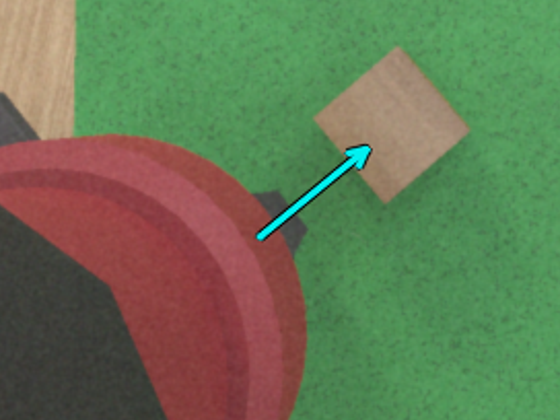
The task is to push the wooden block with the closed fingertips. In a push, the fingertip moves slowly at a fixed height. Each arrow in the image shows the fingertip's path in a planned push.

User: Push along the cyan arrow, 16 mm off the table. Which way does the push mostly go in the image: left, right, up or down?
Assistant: right

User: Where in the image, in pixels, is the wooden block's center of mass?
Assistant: (395, 123)

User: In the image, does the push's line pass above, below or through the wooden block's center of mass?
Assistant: Through it

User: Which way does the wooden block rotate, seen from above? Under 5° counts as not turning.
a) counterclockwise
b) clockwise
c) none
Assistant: c
